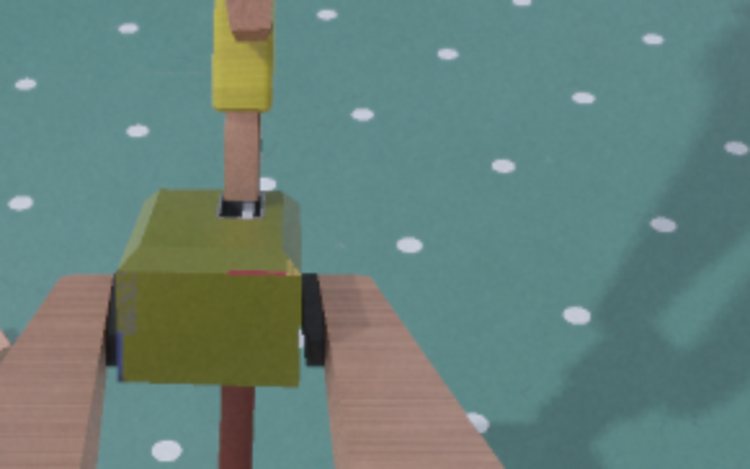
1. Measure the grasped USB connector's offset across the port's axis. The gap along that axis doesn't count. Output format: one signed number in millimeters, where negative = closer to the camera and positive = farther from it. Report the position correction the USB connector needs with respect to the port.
-4.0
